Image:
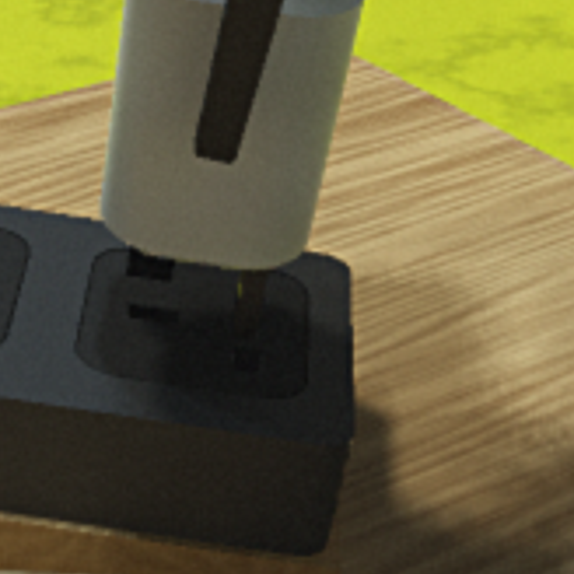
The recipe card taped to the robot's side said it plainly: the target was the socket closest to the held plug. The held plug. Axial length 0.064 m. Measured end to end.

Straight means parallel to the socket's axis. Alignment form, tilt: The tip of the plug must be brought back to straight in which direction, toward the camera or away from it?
The tip must be brought back 8° toward the camera.
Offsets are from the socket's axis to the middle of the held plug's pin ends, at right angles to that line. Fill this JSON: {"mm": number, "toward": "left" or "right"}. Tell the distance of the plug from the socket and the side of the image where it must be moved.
{"mm": 2, "toward": "right"}
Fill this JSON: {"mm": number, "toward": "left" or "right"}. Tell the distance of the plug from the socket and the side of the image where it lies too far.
{"mm": 2, "toward": "left"}
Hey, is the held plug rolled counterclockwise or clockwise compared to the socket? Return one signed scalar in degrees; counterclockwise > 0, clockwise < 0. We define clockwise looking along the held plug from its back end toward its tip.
0
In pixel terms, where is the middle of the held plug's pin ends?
(192, 280)
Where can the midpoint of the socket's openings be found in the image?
(196, 319)
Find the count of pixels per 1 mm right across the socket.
5.7
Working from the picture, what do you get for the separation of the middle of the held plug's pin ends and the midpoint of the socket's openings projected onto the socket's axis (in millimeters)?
7
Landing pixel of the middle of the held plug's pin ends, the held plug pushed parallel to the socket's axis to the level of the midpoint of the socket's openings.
(186, 317)
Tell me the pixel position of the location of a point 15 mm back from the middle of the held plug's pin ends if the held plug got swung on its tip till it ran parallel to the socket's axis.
(205, 200)
